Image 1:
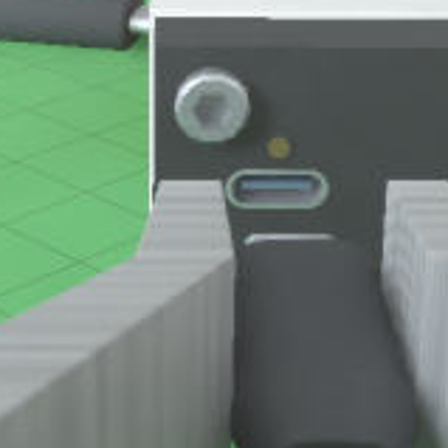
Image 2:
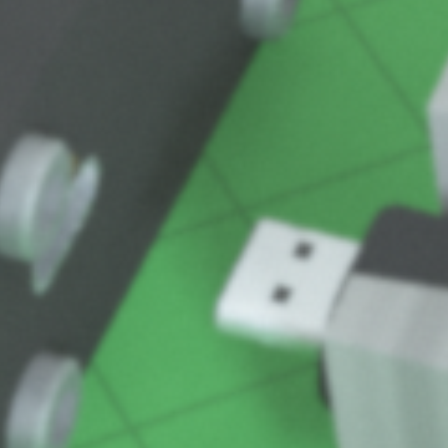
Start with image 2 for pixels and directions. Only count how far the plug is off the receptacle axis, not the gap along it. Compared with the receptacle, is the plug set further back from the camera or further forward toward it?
Further back
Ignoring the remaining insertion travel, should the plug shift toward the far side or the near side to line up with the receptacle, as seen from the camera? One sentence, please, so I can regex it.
It should shift toward the near side.
